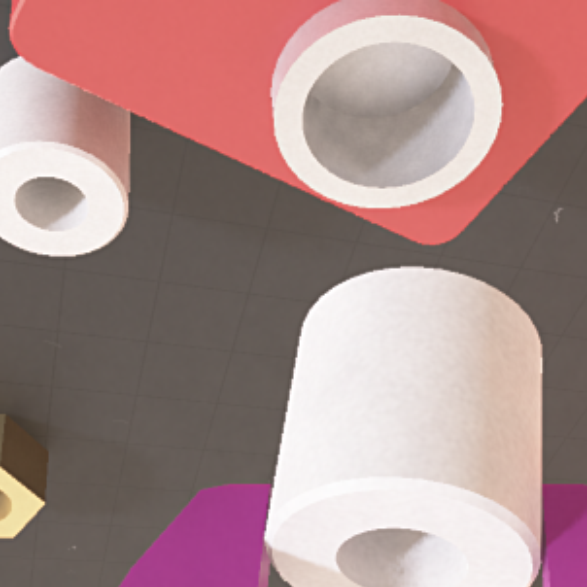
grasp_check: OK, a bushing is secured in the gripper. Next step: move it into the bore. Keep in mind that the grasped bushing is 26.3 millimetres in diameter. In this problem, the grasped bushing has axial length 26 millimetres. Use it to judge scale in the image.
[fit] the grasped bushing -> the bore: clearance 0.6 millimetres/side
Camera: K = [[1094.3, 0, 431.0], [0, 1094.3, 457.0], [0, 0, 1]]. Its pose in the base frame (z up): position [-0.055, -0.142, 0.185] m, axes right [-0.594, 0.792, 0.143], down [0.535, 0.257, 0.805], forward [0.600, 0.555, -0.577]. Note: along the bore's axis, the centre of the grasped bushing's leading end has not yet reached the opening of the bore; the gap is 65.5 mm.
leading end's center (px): x=420, y=355
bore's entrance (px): x=389, y=119
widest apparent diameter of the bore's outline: 174 px
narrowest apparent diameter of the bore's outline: 144 px
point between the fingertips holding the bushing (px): x=406, y=494
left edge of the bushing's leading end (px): x=303, y=359
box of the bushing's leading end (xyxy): [301, 267, 541, 428]
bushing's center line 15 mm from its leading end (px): x=410, y=466
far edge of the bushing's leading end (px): x=434, y=429
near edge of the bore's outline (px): x=375, y=44
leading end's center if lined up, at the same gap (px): x=453, y=452
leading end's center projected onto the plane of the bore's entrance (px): x=358, y=13
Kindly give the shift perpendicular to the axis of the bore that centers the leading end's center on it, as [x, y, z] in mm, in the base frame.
[12.7, 14.4, 0.0]
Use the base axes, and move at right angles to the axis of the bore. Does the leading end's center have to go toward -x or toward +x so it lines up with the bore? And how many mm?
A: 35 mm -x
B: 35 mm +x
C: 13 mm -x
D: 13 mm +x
D
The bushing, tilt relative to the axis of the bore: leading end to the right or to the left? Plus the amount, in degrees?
11.7° right
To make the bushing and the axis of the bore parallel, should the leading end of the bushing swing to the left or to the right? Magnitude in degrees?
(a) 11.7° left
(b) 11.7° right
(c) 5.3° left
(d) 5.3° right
a
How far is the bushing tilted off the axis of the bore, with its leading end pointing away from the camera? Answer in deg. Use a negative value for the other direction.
2.0
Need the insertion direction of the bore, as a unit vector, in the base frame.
[0.00, 0.00, -1.00]
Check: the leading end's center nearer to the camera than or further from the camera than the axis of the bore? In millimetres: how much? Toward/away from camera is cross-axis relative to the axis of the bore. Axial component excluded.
19 mm nearer
